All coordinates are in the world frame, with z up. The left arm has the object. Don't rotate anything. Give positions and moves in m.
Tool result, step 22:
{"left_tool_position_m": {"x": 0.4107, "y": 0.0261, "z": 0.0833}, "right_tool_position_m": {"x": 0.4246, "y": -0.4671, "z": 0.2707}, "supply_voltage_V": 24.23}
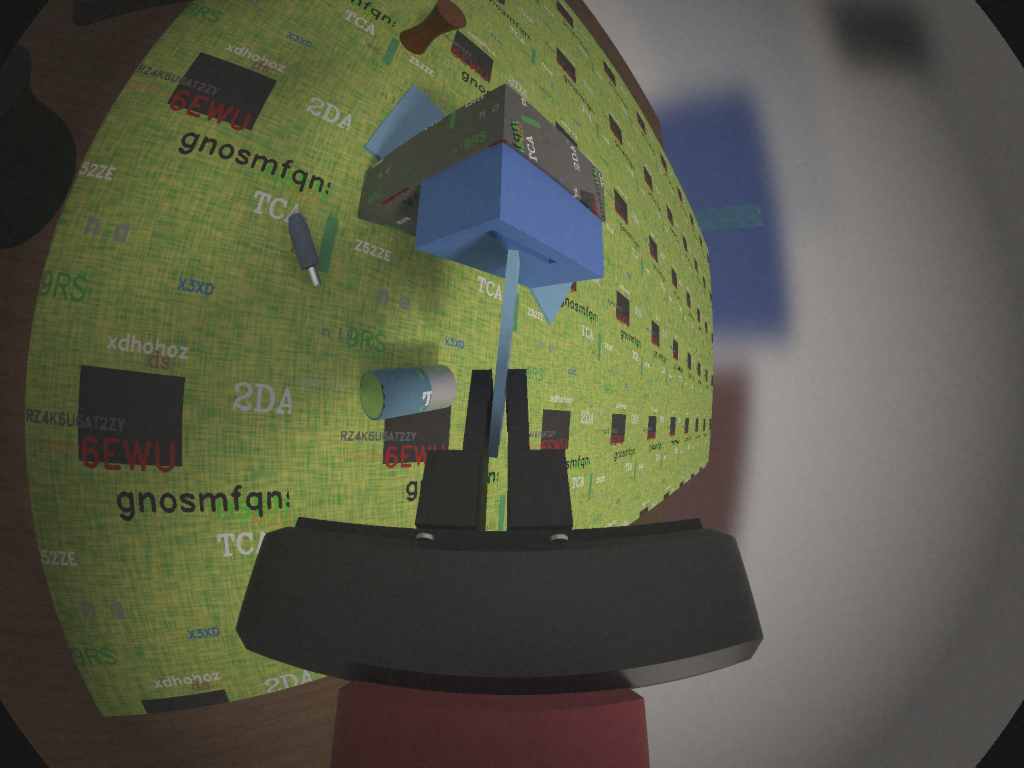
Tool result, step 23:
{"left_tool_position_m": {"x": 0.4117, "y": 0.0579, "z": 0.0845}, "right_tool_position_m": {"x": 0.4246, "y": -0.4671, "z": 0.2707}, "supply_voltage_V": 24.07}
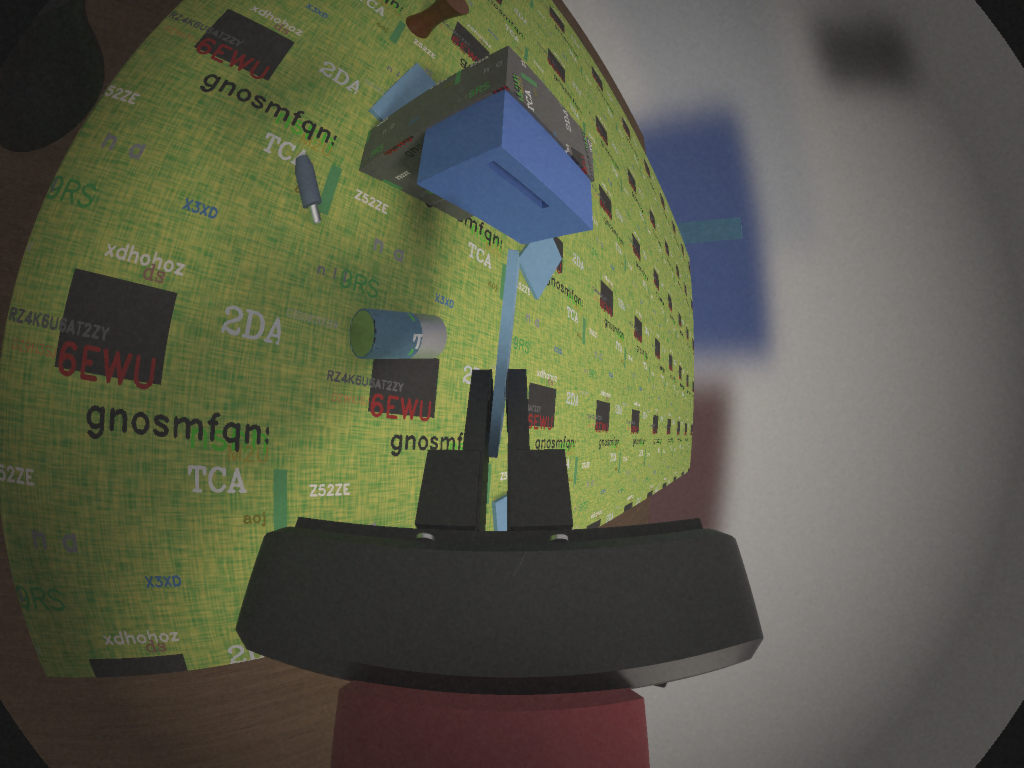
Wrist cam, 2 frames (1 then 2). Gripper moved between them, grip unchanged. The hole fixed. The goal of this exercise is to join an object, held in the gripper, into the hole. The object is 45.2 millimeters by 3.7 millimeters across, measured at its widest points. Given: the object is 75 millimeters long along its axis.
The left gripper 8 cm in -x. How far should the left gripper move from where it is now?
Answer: {"x": -0.0800, "y": 0.0000, "z": 0.0000}
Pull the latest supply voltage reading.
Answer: 24.07 V
